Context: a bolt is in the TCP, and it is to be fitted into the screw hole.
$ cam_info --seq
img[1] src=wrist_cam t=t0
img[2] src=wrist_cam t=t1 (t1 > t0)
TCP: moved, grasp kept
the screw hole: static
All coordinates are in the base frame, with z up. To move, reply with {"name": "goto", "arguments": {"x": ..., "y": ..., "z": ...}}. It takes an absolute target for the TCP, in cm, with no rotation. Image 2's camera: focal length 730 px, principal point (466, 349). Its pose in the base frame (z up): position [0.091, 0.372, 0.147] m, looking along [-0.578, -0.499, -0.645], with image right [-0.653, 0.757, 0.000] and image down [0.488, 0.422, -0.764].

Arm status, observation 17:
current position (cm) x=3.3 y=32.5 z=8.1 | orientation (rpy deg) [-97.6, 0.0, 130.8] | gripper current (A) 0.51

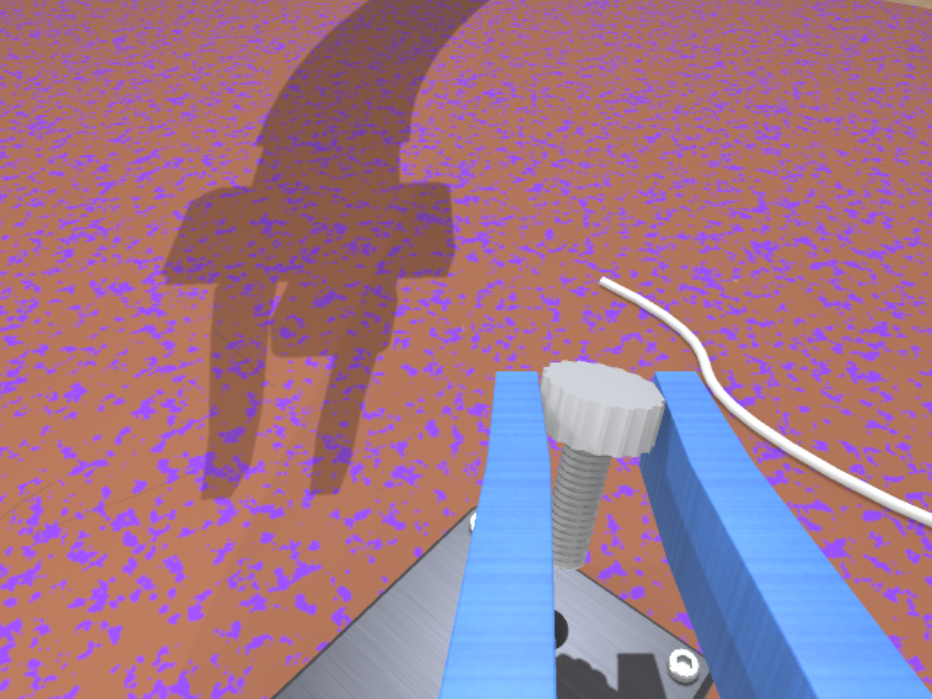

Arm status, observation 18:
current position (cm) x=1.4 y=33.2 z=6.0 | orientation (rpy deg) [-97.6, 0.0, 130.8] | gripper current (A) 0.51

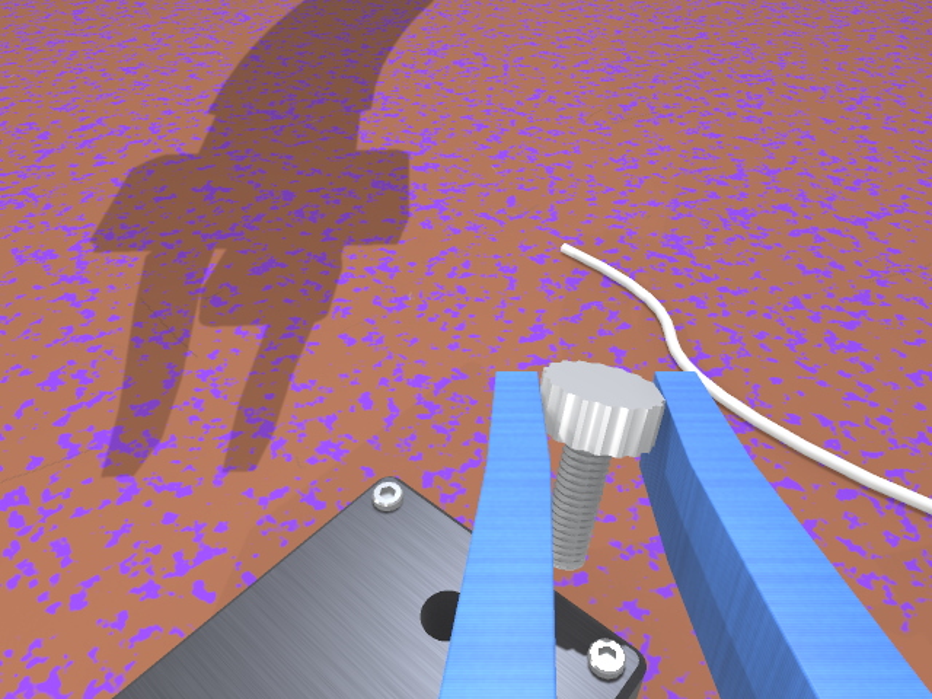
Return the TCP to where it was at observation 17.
{"name": "goto", "arguments": {"x": 3.3, "y": 32.5, "z": 8.1}}
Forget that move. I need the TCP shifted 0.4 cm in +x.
{"name": "goto", "arguments": {"x": 1.8, "y": 33.2, "z": 6.0}}
